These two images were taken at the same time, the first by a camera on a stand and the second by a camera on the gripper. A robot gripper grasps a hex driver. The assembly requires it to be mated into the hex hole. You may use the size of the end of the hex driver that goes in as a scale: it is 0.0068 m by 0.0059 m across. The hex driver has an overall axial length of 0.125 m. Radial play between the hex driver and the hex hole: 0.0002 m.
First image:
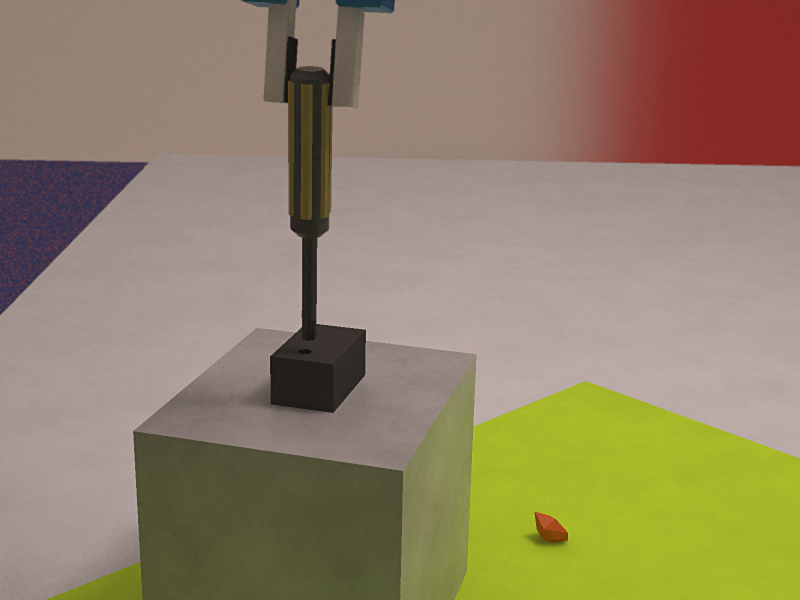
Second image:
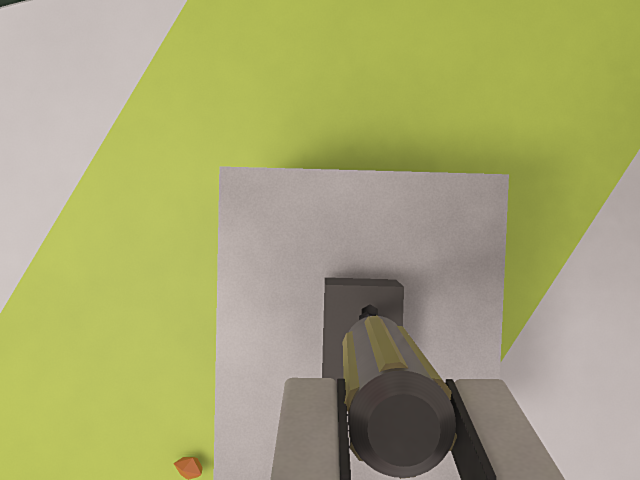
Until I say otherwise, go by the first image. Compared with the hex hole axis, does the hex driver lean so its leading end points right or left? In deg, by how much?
Left, 1°

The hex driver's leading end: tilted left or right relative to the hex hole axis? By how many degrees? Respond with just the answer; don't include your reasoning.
Left, 1°

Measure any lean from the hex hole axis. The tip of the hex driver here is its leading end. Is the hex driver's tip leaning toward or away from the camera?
It's leaning away from the camera.
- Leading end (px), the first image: (309, 338)
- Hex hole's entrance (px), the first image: (304, 351)
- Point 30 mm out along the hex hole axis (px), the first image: (304, 290)
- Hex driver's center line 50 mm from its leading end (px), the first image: (309, 235)
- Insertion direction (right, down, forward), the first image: [-0.02, 0.95, 0.32]
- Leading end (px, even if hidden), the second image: (366, 320)
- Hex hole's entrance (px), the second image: (369, 313)
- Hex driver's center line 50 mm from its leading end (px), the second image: (374, 344)
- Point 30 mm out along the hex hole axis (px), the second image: (377, 329)
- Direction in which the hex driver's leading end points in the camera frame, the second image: [0.04, 0.00, 1.00]
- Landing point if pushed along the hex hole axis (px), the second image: (365, 317)
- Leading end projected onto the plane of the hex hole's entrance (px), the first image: (309, 351)

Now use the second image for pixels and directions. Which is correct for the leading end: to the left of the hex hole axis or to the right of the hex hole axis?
Left

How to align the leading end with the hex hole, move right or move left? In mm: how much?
Right, 1.6 mm

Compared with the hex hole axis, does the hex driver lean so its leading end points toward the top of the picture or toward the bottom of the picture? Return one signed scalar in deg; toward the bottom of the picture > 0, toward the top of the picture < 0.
3

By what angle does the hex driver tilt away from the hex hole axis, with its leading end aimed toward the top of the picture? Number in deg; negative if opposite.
-3
